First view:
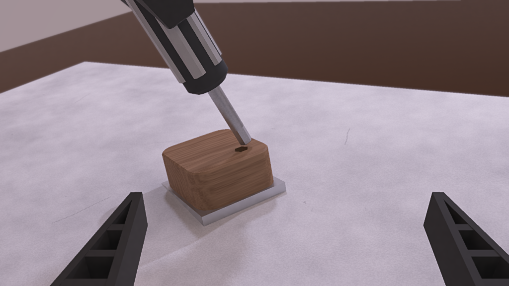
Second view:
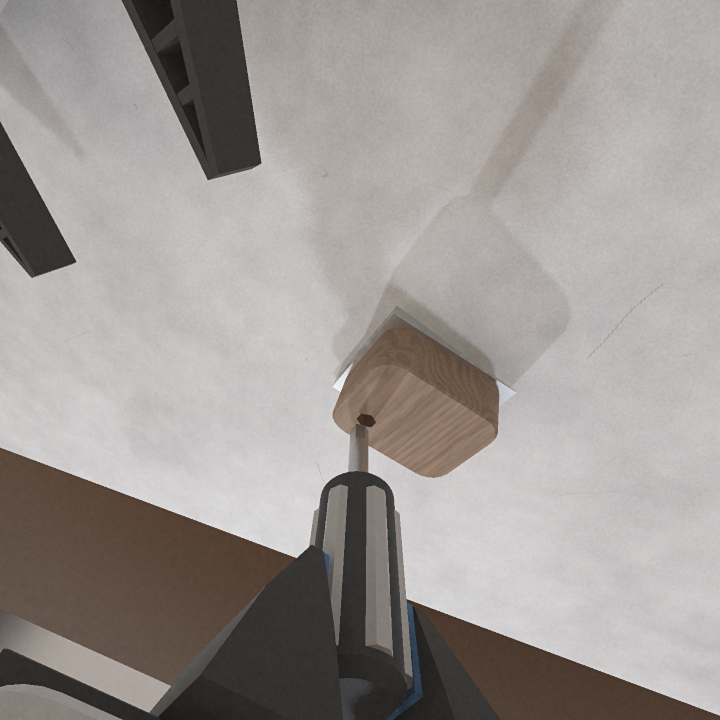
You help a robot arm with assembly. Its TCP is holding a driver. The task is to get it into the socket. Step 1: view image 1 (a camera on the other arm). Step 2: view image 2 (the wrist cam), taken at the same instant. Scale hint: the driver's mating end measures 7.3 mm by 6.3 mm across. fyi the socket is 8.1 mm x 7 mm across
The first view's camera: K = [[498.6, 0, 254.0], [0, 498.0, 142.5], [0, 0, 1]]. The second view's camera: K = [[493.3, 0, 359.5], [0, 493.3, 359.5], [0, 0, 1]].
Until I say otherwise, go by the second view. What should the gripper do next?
Tilt the driver's rear end 9° left and 18° away from the camera, pivoting on its tip. Twist it 6° counterclockwise, as seen from its rear end. Shift the driver 0.13 cm right and 0.36 cm toward the camera. Then slide it straight in.
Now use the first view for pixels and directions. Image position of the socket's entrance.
[241, 149]
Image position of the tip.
[246, 141]
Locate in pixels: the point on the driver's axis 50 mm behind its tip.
[198, 65]
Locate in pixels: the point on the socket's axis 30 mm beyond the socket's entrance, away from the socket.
[231, 96]
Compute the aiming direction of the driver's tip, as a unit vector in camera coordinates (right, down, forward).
[0.47, 0.77, 0.43]
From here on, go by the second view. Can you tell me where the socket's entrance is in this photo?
[366, 420]
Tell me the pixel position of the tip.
[359, 430]
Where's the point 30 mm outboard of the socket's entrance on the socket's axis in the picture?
[346, 482]
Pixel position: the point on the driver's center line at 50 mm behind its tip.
[356, 520]
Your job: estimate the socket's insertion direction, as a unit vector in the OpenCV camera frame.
[0.24, -0.63, 0.74]
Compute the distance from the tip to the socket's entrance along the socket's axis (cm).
0.29 cm
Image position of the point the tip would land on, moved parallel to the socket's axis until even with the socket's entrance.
[361, 425]
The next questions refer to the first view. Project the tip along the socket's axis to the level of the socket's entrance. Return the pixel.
[247, 146]
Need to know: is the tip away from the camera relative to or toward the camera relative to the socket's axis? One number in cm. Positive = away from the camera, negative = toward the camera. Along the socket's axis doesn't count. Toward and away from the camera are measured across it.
0.16
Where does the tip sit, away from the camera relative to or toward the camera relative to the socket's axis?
away
